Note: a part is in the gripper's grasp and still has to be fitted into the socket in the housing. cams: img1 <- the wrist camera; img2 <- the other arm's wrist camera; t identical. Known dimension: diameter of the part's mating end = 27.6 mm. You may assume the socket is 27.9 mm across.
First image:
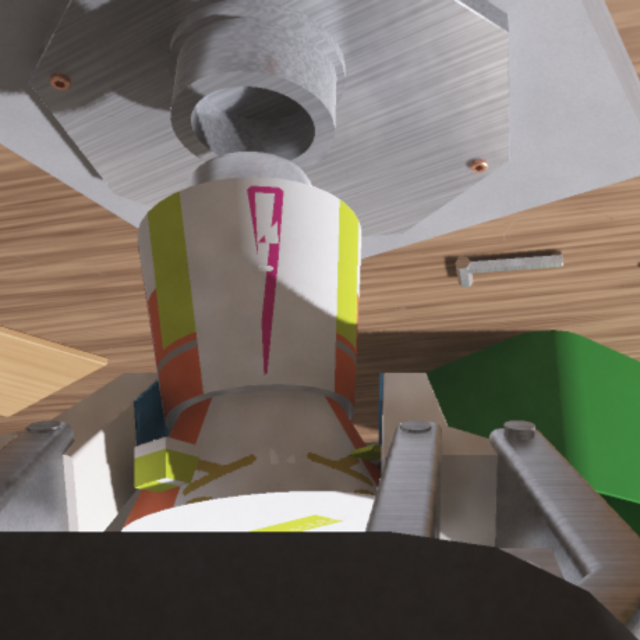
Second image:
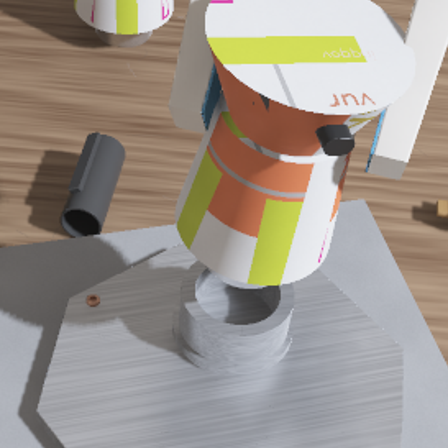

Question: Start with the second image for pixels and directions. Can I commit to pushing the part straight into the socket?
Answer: Not yet. Swing the part's tail end 6° left, pivoting on its tip. Then push it straight in.
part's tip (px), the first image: [249, 188]
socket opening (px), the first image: [253, 128]
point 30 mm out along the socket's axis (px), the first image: [244, 242]
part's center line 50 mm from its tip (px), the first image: [260, 402]
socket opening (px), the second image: [237, 291]
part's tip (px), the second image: [243, 255]
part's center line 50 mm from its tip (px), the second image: [284, 124]
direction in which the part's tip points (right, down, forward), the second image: [-0.17, 0.50, 0.85]
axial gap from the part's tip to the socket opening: 16.2 mm
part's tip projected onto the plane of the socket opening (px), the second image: [237, 292]
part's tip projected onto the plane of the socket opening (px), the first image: [253, 128]
